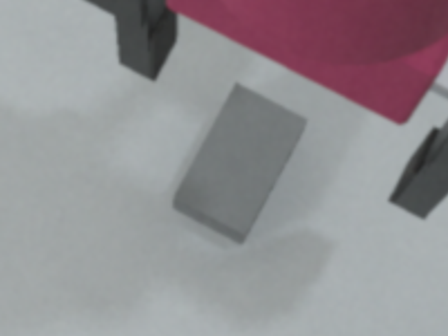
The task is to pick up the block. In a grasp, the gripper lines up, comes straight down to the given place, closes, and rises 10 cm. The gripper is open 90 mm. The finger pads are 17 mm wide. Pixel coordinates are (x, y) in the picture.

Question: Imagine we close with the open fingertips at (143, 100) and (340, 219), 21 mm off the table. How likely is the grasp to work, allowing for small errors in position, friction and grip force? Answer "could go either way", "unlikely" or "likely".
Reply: could go either way
